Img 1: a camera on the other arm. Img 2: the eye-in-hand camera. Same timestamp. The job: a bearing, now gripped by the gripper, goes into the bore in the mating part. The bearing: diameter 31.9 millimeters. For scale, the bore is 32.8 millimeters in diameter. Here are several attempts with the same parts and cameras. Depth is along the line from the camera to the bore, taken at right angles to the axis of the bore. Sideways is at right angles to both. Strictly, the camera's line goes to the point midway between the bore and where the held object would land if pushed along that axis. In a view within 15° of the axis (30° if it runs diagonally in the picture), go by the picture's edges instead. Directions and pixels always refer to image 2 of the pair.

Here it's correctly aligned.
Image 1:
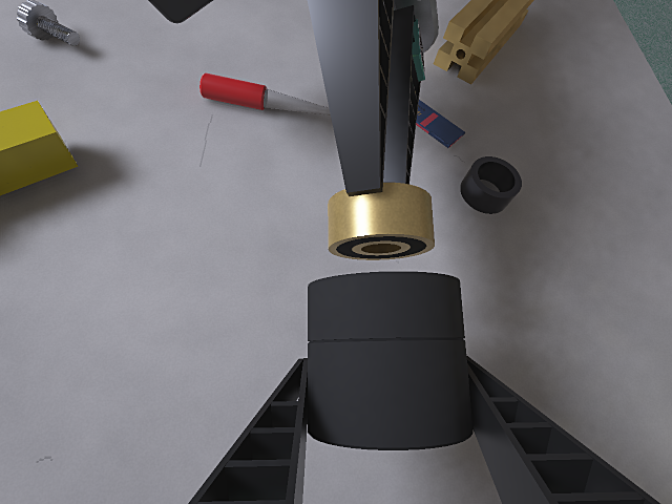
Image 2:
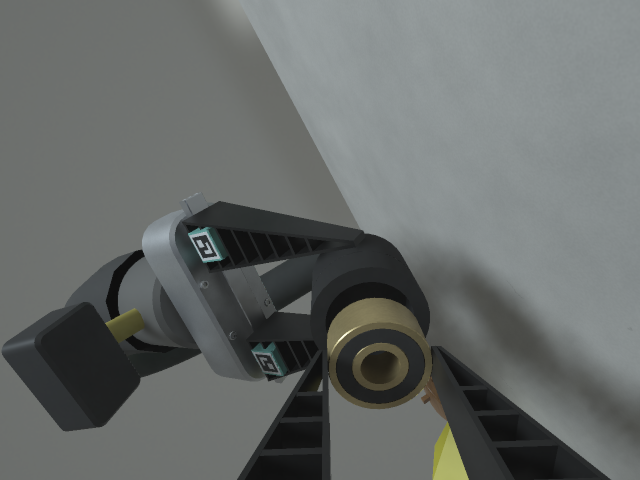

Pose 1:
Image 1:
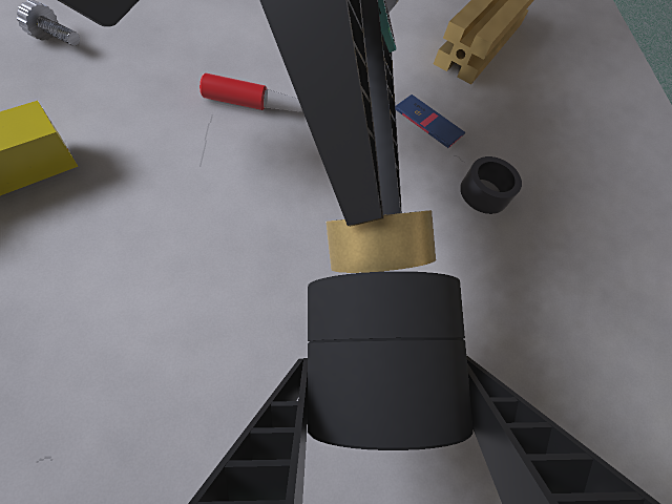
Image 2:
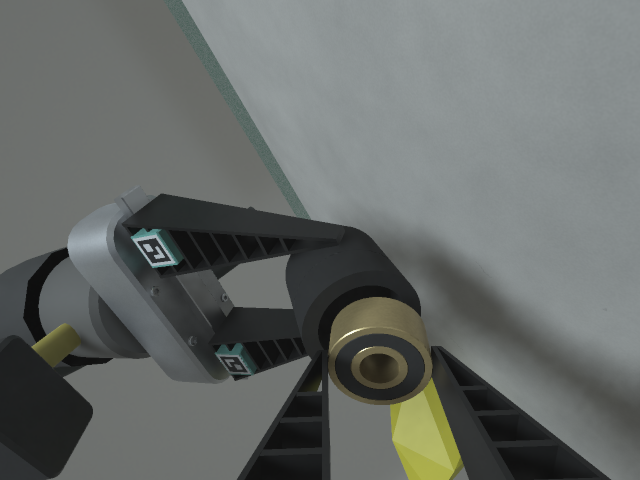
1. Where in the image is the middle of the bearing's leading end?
(377, 336)

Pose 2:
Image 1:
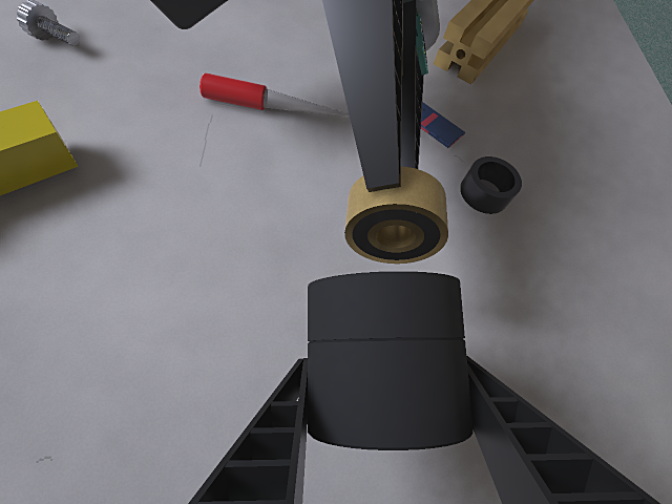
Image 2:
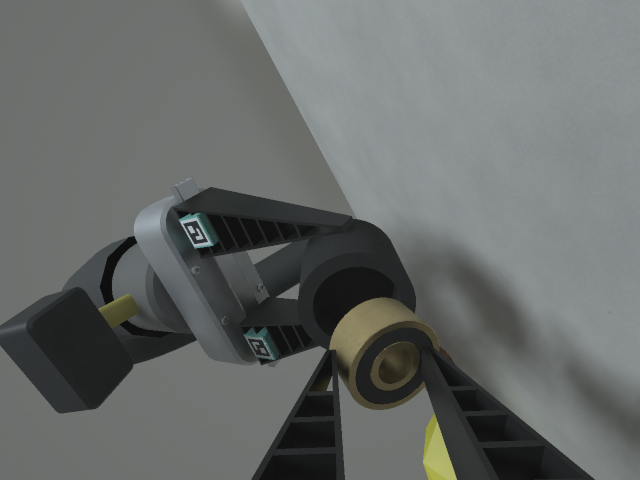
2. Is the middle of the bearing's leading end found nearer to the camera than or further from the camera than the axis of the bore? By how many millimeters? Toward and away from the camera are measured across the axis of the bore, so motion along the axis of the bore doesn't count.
4.5 mm further
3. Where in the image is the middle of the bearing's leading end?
(373, 340)
